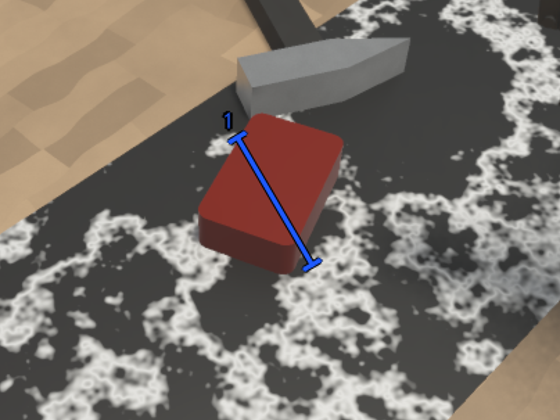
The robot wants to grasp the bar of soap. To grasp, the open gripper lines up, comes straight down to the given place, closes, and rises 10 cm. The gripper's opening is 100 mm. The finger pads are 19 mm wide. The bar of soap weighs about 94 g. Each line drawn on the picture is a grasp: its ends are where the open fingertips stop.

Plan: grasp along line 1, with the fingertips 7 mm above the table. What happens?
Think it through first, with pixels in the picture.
Open fingertips: (237, 137) and (312, 264)
Way in: clear.
The fingers overlap it by 18 mm from their tips.
Width at the pads: 92 mm
Once gripped, the pads press on it about 15° from head-on.
Weight: about 94 g
Center of mass: (272, 190), 1 mm horizontally from the middle of where it's gripped
The pads can hold that.
Answer: It's held firmly, and lifts cleanly.
